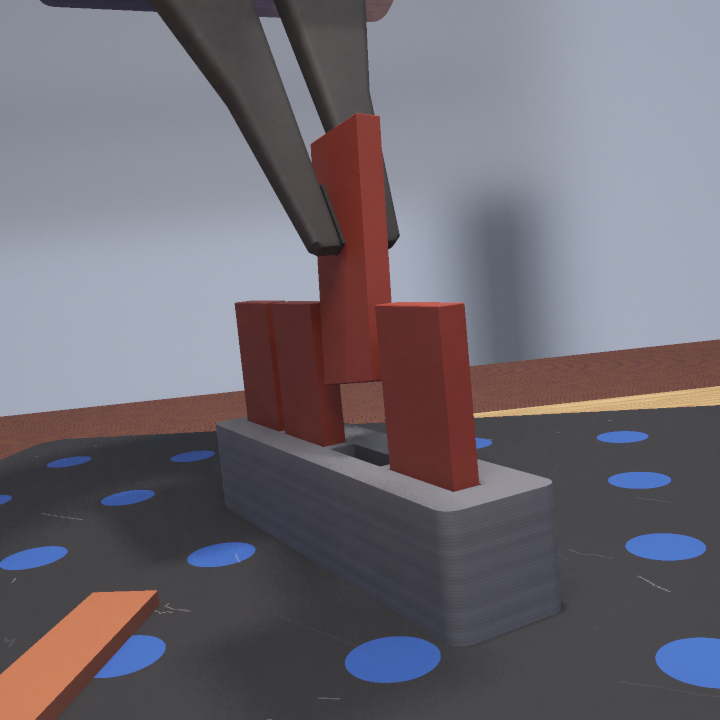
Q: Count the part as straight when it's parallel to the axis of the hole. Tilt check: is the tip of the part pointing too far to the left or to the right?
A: left

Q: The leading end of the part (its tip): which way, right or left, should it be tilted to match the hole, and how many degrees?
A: Right, 2°

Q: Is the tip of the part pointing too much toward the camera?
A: Yes
